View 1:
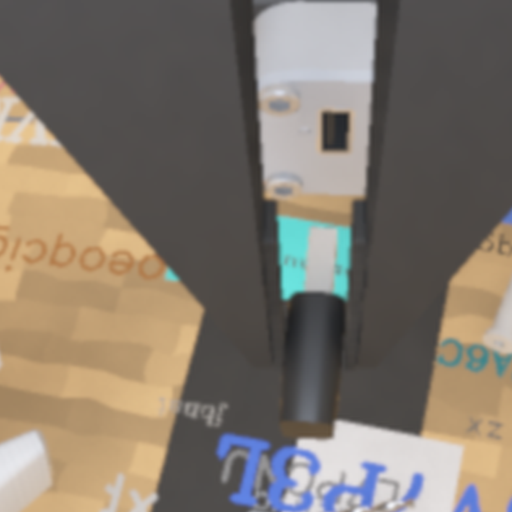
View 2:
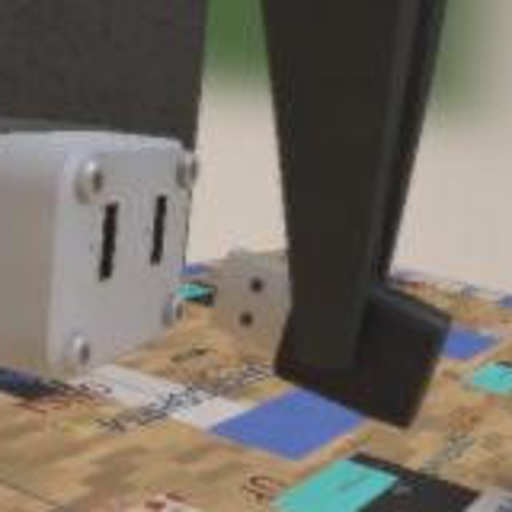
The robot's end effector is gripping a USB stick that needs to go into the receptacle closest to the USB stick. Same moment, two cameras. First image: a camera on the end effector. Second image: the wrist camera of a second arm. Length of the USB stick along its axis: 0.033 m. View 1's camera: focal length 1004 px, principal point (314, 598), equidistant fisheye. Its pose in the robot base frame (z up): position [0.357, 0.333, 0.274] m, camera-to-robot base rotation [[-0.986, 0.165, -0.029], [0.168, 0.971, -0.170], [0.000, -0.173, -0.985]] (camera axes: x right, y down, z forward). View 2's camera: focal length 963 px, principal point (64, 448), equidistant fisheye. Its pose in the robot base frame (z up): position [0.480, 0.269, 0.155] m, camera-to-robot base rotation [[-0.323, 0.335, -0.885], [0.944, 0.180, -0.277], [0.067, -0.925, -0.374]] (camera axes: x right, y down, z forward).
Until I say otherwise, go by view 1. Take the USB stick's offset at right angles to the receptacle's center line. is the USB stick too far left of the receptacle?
yes

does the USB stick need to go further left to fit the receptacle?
no

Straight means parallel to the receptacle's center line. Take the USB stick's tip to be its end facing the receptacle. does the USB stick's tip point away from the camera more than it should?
no

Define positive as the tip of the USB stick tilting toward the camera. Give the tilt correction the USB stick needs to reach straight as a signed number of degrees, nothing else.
-10

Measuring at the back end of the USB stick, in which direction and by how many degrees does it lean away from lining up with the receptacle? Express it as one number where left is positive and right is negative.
+4°

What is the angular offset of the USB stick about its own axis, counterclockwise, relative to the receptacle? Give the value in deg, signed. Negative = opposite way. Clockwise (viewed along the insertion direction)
0

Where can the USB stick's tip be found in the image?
(323, 239)

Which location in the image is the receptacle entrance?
(335, 132)

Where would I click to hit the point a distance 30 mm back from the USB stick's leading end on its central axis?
(309, 412)

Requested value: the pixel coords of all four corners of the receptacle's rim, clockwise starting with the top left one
(321, 110), (350, 111), (348, 152), (320, 151)

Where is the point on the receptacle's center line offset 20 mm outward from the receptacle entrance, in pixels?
(334, 227)

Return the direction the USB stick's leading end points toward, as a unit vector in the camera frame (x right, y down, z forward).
[0.08, -1.00, 0.00]

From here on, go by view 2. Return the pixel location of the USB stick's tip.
(223, 286)

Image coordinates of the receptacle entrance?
(108, 241)

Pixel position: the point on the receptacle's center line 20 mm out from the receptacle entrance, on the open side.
(227, 262)

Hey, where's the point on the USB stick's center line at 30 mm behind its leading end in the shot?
(410, 365)

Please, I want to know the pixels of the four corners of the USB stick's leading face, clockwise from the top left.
(228, 250), (240, 247), (218, 321), (206, 326)

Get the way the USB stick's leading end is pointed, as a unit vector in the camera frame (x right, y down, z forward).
[-0.81, -0.41, 0.42]

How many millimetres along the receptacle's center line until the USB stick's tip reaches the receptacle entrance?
20.3 mm

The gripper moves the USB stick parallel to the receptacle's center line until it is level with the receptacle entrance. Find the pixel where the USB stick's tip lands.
(101, 264)

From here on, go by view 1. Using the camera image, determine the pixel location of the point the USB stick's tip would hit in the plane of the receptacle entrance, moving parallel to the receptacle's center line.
(325, 143)

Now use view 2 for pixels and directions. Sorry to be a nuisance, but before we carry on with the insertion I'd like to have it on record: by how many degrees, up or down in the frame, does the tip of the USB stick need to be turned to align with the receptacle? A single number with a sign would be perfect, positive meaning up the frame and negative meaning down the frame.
-10°

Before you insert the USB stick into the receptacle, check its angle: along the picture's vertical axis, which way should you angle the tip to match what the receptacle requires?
Down
